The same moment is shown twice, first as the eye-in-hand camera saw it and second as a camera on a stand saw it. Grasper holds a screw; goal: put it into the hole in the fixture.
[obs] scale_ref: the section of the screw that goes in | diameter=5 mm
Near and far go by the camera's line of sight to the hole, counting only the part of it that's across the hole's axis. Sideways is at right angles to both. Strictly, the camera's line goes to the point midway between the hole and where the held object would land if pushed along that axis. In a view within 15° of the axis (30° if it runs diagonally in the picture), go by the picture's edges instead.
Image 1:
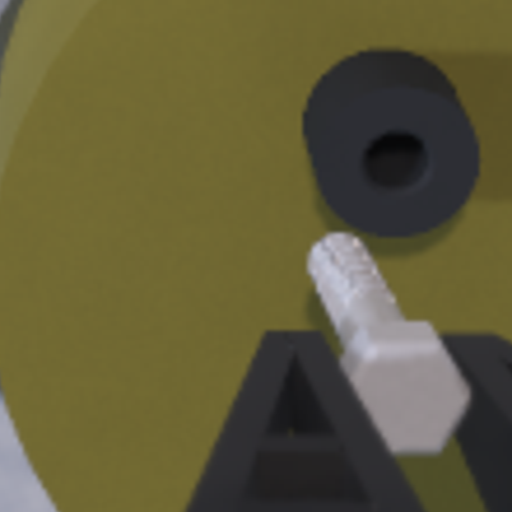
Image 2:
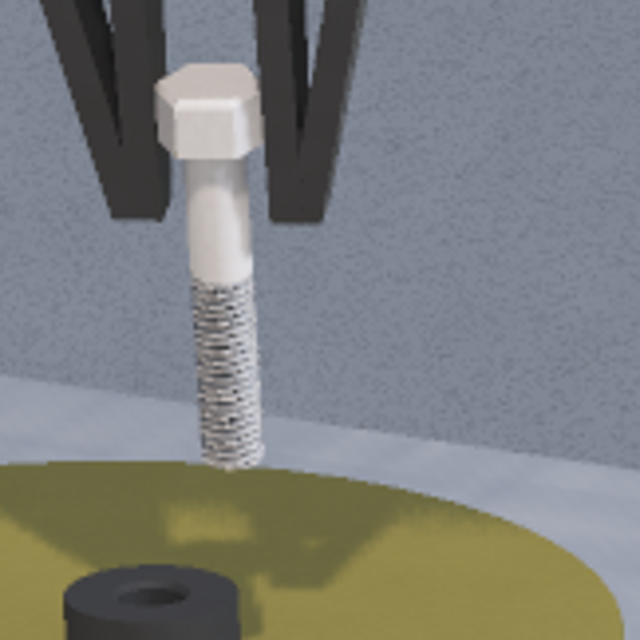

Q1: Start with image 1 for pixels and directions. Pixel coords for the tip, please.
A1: [338, 261]
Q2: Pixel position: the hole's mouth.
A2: [397, 163]
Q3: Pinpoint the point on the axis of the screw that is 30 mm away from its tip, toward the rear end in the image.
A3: [401, 389]
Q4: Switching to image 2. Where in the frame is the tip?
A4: [232, 457]
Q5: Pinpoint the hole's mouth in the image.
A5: [151, 593]
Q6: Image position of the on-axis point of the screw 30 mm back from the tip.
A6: [211, 108]
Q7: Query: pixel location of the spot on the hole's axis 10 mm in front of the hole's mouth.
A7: [147, 471]
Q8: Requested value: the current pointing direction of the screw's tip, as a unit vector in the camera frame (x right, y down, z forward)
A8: [0.11, 0.90, 0.42]
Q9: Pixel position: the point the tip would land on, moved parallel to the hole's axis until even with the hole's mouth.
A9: [236, 578]
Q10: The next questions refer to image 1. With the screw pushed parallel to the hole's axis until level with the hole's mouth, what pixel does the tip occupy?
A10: [323, 209]
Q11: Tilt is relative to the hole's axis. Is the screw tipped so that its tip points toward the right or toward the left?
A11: Its tip points toward the left.
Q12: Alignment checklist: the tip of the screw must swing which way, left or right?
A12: right
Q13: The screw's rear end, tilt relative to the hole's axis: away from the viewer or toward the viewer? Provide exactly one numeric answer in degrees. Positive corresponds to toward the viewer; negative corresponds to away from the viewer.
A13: 8
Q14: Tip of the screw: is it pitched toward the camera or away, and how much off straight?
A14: Away, 8°
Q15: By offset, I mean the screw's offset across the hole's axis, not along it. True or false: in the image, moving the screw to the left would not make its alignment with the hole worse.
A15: False
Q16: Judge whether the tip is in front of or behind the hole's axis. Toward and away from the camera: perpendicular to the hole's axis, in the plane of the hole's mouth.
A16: Behind
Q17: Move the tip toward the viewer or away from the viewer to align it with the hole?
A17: Toward
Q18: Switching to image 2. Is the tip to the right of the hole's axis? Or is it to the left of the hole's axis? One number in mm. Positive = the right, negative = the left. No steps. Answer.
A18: 6.7
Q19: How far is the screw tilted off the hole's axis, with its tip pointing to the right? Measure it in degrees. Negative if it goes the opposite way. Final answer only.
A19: 2
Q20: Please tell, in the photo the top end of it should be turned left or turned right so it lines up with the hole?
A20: right
